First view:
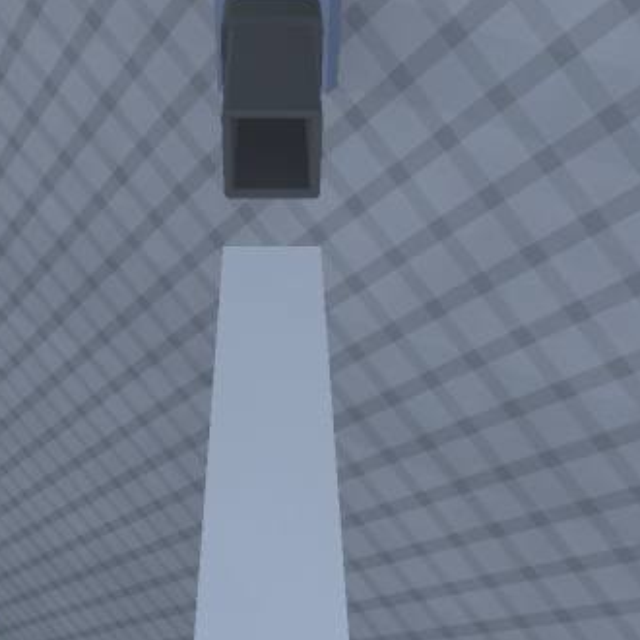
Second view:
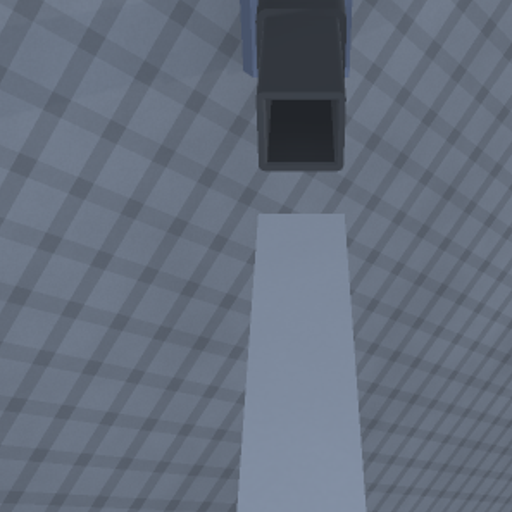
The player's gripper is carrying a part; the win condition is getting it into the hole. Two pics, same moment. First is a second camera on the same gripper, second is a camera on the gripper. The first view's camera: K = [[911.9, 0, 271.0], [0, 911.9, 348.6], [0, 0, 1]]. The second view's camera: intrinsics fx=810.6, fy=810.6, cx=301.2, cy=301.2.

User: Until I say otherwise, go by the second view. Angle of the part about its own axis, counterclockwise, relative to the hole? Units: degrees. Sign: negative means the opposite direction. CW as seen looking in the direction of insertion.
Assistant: 0

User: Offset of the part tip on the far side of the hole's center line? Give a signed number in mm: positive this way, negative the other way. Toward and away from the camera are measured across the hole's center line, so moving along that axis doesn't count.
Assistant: 0.0
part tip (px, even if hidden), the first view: (271, 281)
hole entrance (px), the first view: (272, 156)
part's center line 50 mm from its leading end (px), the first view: (271, 527)
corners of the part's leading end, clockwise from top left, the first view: (229, 247), (313, 247), (311, 314), (232, 314)
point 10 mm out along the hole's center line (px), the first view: (272, 181)
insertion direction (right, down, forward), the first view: [0.00, -0.64, 0.76]
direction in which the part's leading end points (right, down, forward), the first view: [0.00, -0.64, 0.76]
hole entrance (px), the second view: (301, 133)
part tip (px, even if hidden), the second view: (301, 245)
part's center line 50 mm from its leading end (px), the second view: (301, 463)
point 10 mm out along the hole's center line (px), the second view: (301, 155)
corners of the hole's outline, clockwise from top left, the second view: (265, 101), (336, 101), (334, 163), (267, 163)
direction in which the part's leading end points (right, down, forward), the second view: [0.00, -0.64, 0.76]
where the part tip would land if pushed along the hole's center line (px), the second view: (301, 133)
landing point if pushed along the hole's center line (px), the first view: (271, 156)
